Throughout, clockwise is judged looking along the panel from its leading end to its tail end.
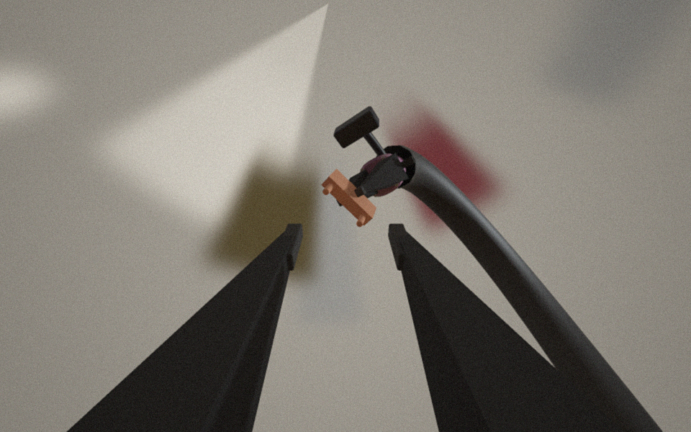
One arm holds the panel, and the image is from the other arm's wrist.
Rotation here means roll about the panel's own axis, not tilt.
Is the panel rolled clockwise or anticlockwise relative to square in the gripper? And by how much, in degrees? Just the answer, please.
15.3 deg anticlockwise
